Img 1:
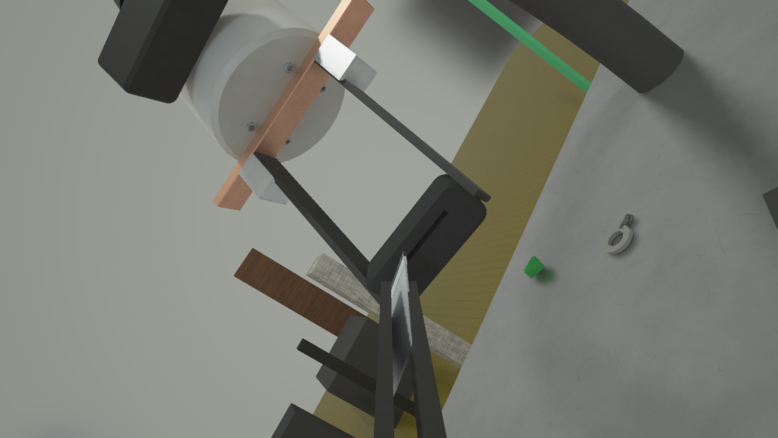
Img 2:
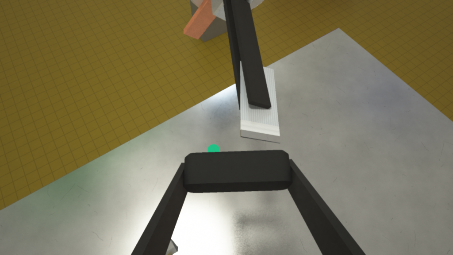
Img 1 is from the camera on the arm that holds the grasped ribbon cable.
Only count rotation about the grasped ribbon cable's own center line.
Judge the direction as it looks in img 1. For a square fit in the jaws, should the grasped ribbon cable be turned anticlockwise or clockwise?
Anticlockwise
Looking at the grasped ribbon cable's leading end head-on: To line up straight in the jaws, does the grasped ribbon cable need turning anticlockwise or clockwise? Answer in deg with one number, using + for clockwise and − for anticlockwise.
18
